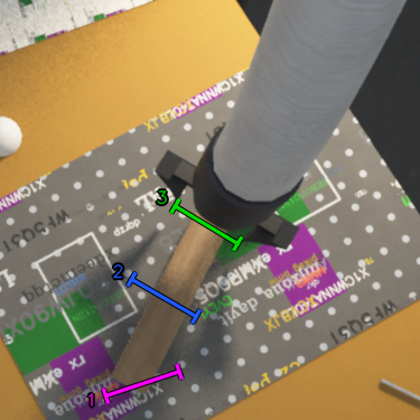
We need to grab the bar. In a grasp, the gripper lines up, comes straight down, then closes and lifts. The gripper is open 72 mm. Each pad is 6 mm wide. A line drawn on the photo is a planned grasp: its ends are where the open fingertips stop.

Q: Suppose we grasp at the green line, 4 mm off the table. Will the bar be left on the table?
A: No.
